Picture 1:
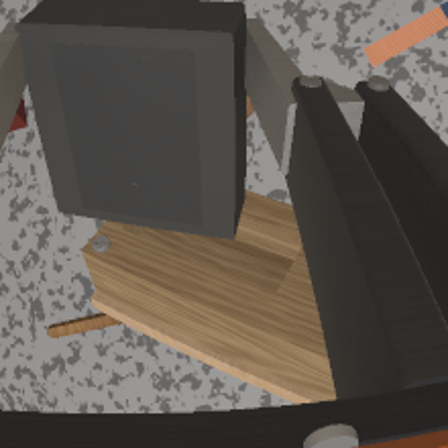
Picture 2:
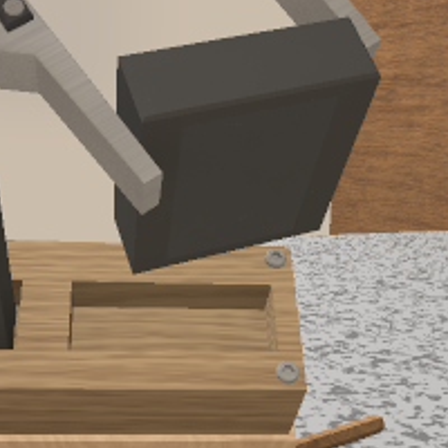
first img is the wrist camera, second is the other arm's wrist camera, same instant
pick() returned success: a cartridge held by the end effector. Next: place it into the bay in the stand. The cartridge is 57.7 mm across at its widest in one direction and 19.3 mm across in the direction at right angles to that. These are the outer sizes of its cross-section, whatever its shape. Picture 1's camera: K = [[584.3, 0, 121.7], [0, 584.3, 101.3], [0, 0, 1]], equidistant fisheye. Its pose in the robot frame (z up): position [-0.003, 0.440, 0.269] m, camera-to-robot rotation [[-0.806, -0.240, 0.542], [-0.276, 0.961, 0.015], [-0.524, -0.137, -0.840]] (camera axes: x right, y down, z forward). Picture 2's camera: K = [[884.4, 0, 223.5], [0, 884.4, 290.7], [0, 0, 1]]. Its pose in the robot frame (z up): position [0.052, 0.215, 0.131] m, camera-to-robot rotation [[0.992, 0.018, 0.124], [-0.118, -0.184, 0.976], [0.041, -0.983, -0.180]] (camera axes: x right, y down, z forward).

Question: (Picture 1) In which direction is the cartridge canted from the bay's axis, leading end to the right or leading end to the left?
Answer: left
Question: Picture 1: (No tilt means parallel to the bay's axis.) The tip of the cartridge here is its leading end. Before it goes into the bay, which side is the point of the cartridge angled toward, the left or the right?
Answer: It's angled toward the left.
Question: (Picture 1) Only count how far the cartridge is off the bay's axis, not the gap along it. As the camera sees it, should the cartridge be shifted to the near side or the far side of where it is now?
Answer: the far side
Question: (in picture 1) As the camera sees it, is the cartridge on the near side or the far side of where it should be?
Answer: the near side
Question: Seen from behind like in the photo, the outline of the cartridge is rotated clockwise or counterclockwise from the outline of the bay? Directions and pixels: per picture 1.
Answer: counterclockwise
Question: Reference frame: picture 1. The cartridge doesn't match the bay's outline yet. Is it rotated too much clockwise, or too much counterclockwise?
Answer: It's rotated too much counterclockwise.
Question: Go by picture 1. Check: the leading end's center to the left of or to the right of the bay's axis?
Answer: left
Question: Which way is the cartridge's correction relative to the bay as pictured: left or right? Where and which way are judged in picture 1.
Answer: Right
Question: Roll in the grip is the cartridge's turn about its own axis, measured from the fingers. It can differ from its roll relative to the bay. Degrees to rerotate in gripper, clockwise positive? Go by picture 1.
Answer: -18.6°
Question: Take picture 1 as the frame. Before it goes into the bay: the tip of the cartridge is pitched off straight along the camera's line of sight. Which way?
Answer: Toward the lens
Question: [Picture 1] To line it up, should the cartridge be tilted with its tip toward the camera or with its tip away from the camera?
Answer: Tilt it 4.5° with its tip away from the camera.
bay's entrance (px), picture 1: (211, 235)
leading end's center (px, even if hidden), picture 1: (151, 207)
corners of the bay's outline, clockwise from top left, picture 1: (156, 185), (305, 239), (276, 292), (121, 228)
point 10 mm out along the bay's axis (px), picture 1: (209, 217)
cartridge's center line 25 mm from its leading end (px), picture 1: (144, 146)
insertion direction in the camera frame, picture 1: [0.17, 0.78, 0.60]
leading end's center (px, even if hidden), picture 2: (217, 226)
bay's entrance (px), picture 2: (174, 316)
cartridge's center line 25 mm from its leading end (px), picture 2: (228, 176)
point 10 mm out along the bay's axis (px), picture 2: (176, 298)
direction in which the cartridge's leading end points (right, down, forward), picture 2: [-0.12, 0.47, 0.87]
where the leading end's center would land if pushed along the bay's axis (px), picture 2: (209, 275)
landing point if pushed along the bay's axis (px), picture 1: (161, 254)
